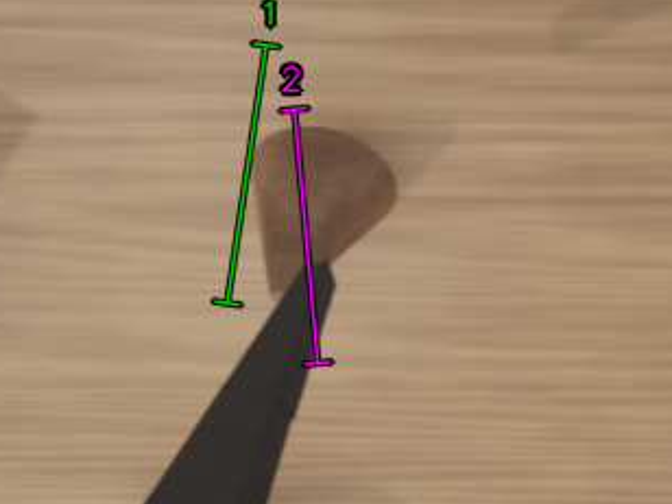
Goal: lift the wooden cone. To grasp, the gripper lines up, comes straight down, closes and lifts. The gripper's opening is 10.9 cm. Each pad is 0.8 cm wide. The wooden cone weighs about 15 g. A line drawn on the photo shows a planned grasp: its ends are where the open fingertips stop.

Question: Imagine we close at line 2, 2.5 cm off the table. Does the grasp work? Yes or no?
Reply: Yes
